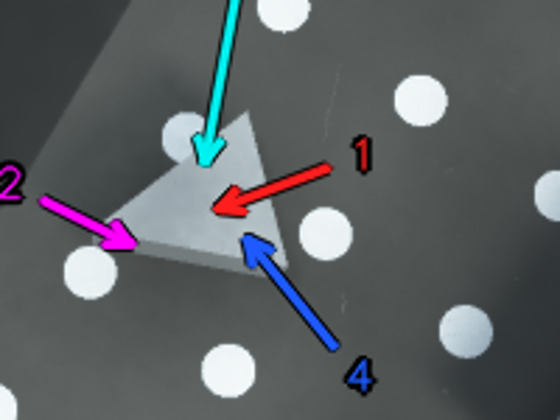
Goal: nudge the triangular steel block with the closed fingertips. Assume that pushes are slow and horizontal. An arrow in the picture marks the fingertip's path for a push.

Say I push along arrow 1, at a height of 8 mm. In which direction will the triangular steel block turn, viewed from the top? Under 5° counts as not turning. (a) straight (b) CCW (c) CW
a
